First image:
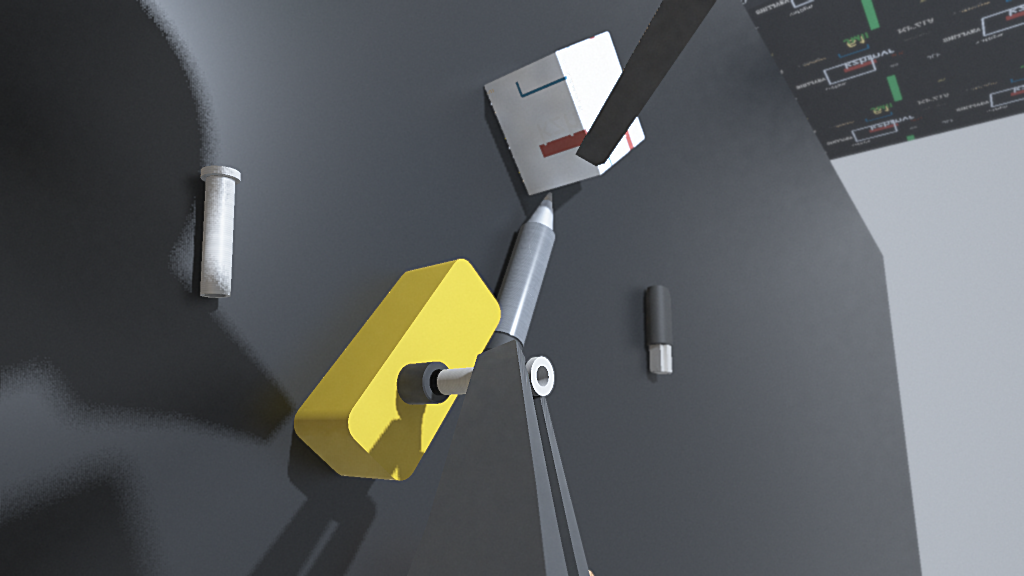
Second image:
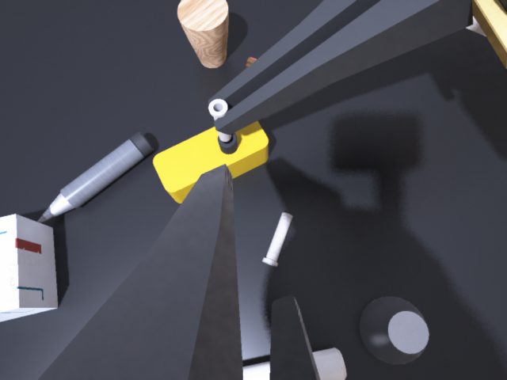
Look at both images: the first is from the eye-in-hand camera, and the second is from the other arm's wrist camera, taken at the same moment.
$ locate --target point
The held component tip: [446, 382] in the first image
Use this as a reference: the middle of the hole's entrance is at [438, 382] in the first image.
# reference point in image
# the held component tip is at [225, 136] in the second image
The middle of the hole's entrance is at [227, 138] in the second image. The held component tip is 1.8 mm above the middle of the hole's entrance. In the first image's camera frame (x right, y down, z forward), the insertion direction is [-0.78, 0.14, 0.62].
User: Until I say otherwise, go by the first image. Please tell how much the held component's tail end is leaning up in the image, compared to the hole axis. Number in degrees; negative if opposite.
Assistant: 0
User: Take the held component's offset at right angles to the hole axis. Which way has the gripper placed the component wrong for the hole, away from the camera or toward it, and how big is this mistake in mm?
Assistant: Away from the camera, 1.0 mm.
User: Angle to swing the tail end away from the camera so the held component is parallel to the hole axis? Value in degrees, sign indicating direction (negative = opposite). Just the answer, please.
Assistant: 0
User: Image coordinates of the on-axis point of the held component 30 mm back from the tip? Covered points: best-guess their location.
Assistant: [534, 376]
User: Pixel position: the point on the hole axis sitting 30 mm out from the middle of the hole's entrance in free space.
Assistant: [526, 376]
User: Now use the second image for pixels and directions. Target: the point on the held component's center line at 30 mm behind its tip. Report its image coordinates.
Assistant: [218, 109]
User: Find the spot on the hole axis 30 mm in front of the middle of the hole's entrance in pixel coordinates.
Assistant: [220, 112]
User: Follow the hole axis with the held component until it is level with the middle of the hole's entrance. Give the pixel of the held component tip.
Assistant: [225, 137]
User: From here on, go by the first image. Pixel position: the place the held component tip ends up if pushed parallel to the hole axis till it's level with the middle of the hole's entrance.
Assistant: [441, 382]
